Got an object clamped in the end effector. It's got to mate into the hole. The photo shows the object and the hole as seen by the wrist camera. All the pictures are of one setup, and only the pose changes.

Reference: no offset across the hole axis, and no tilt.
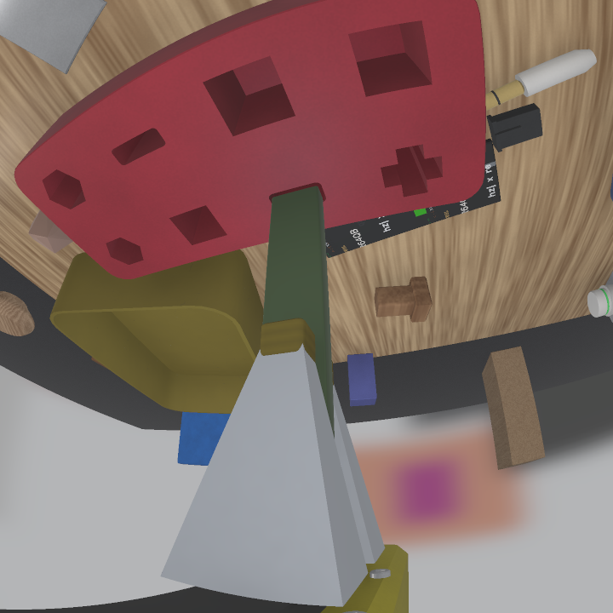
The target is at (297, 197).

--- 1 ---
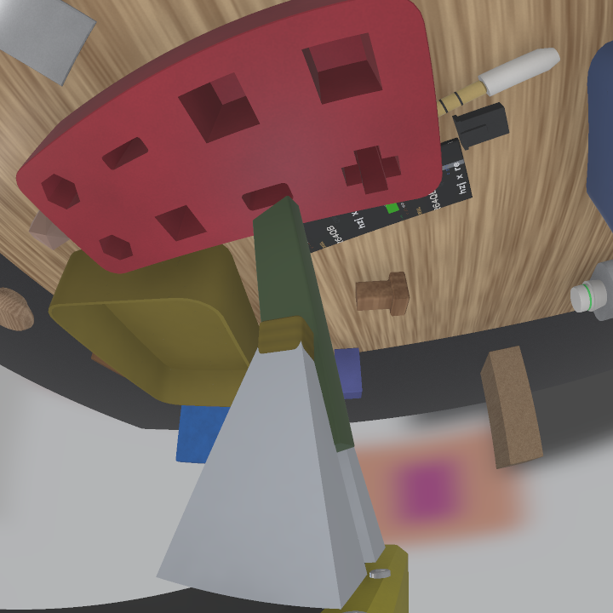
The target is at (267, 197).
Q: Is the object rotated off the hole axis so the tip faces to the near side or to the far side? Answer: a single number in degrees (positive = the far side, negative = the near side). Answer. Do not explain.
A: 7
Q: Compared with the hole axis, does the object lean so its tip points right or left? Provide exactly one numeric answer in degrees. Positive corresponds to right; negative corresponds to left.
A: -8
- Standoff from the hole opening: 11 mm

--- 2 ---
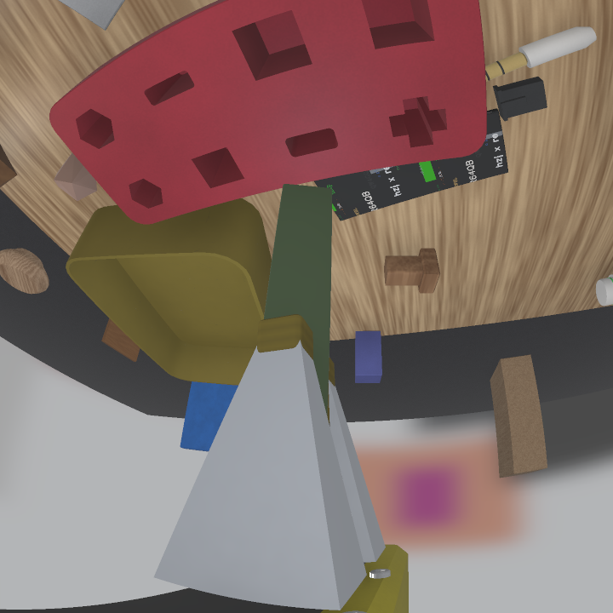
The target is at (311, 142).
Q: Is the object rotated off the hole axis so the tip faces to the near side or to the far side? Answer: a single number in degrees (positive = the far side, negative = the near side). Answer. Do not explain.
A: -1
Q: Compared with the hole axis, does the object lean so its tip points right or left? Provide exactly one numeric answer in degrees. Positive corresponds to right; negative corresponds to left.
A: 0
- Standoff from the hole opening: 22 mm

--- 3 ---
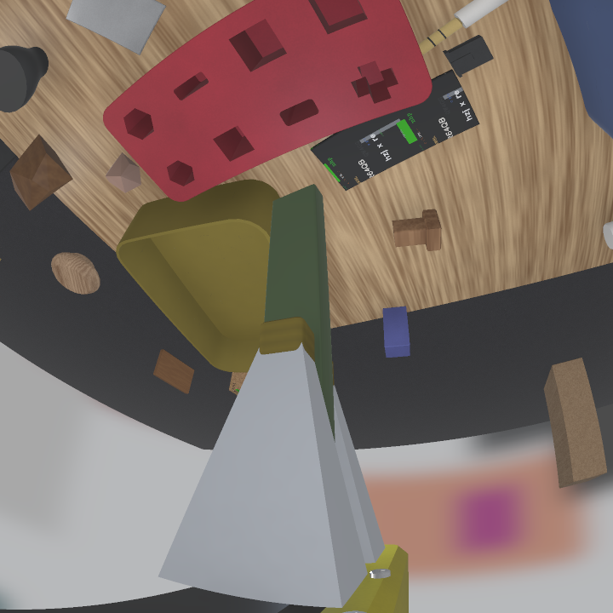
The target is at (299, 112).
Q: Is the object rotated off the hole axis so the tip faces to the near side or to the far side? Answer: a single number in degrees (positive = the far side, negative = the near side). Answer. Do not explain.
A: -3
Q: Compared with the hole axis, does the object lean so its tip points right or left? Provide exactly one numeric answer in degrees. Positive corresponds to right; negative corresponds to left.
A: -6
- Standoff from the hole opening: 67 mm

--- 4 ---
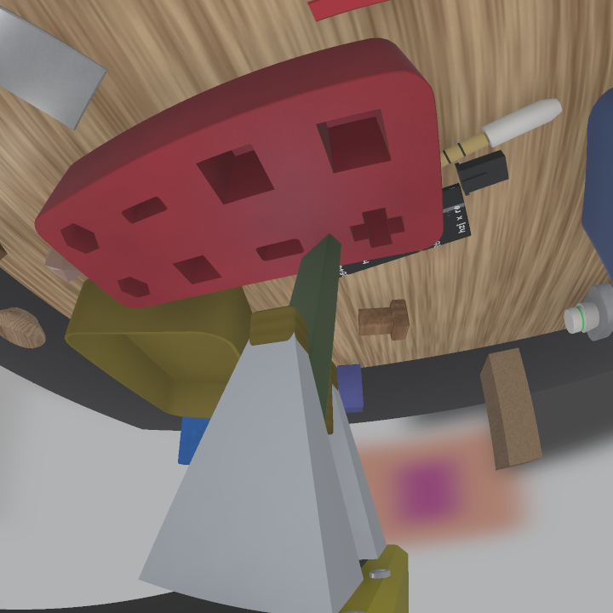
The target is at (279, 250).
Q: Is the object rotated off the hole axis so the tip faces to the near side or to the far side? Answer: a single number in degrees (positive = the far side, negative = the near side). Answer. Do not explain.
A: 20
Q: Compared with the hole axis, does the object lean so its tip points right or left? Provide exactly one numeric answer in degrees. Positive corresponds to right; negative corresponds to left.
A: 8
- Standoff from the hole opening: 5 mm

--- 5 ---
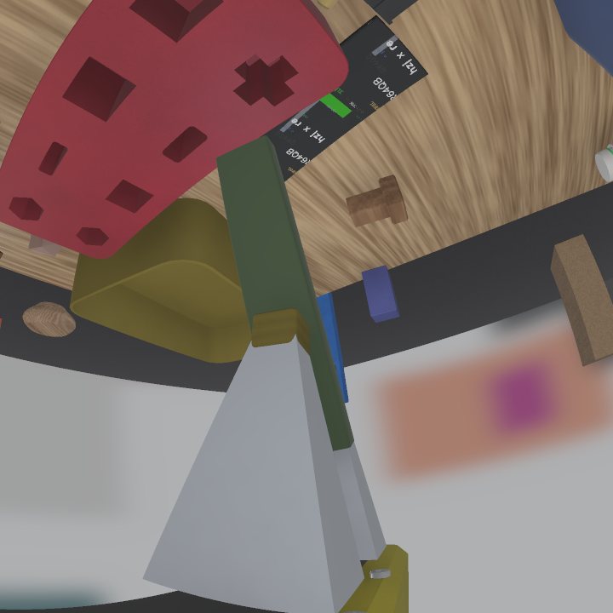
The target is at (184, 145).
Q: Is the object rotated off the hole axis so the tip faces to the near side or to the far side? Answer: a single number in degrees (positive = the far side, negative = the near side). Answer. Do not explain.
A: -9
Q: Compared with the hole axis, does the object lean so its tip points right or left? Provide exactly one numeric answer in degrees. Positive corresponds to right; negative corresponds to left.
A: -10
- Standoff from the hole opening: 26 mm

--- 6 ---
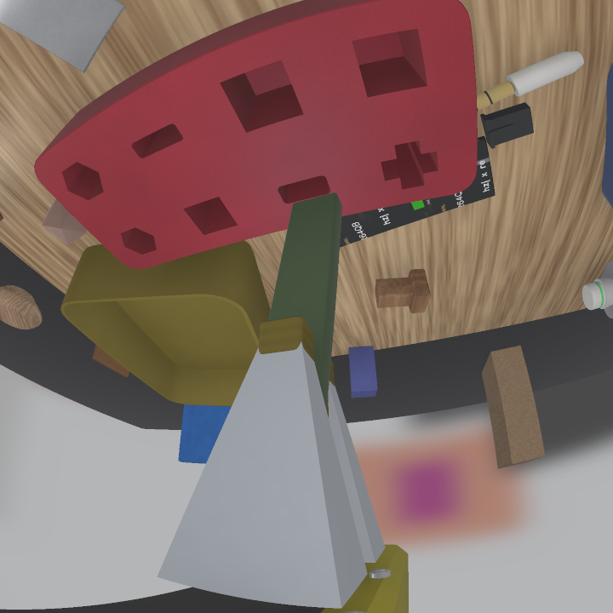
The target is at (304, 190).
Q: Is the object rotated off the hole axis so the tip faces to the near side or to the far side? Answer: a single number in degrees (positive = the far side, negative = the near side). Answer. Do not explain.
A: 2
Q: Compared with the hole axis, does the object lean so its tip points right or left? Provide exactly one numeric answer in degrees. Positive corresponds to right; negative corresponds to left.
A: 7
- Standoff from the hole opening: 10 mm

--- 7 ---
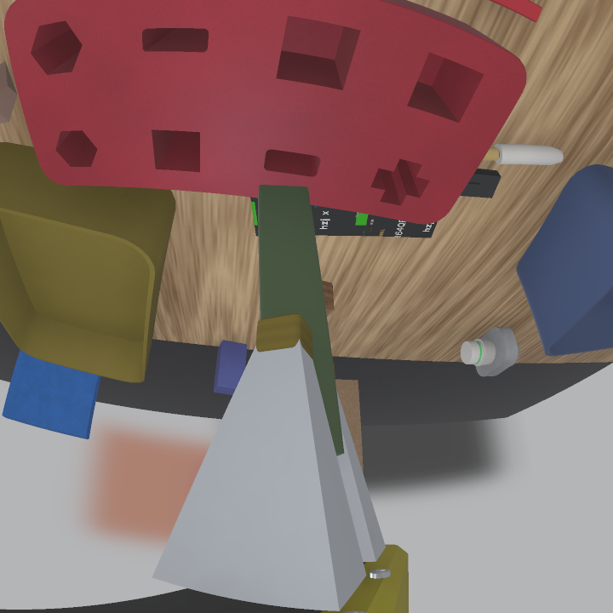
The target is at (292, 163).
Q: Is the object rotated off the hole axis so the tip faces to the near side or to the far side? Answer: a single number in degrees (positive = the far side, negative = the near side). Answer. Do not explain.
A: -2
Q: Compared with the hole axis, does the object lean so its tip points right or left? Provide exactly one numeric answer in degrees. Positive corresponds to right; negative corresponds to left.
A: -5
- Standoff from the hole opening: 8 mm
